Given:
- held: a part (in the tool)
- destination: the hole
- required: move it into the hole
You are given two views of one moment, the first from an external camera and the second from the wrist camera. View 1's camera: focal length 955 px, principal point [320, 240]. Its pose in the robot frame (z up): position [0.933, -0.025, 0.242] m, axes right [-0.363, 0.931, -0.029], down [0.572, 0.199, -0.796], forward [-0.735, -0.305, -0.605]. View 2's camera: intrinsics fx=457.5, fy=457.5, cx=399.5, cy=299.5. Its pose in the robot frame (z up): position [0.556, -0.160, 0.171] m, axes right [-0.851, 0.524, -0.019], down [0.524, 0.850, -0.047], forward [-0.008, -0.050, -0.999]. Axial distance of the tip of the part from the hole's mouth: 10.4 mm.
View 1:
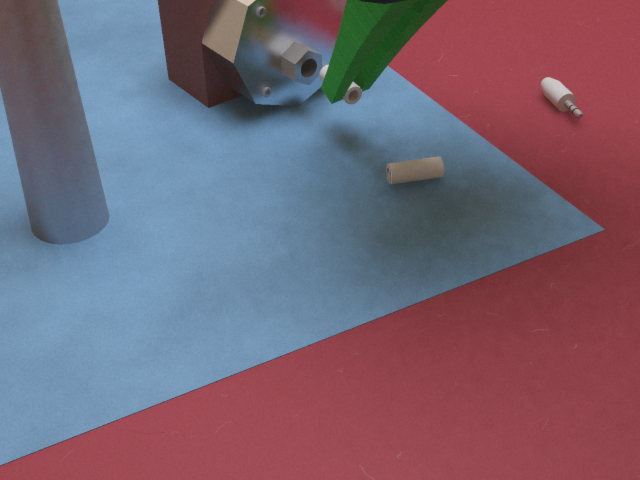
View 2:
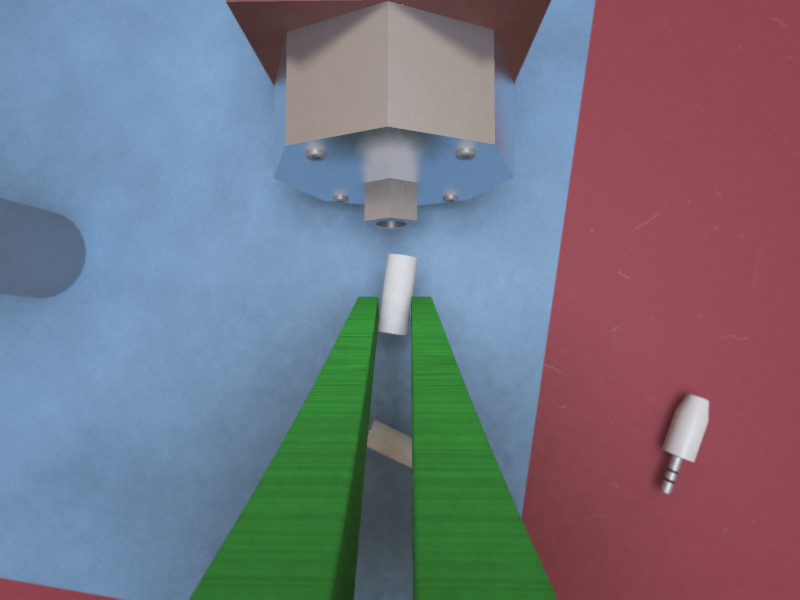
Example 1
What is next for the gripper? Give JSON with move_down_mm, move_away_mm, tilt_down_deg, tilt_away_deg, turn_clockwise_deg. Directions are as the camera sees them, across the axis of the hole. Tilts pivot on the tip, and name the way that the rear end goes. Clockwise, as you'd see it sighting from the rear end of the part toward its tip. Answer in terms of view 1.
{"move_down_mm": 2.4, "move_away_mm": -2.7, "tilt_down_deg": -6, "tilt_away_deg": 5, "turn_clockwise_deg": 0}
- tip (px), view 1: [327, 73]
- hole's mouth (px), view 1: [308, 68]
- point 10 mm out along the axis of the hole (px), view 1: [321, 75]
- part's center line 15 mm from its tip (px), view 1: [343, 86]
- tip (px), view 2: [402, 256]
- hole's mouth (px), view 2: [391, 224]
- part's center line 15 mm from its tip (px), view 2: [396, 303]
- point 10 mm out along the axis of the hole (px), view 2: [391, 255]
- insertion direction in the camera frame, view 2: [0.00, -1.00, 0.05]
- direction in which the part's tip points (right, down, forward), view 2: [0.14, -0.99, 0.02]
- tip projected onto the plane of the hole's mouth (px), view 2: [402, 224]
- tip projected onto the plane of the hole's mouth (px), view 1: [314, 65]
